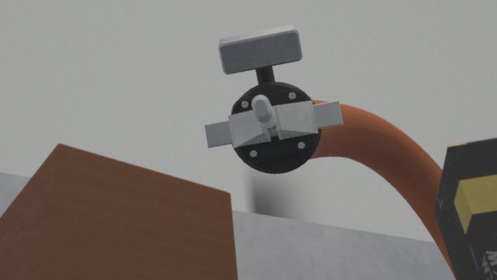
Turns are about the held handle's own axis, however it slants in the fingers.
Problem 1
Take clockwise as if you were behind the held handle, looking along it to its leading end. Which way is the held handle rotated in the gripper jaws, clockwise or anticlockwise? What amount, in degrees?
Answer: 7 degrees clockwise

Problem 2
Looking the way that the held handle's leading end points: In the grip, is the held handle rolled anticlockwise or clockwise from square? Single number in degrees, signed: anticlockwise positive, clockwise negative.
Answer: -7
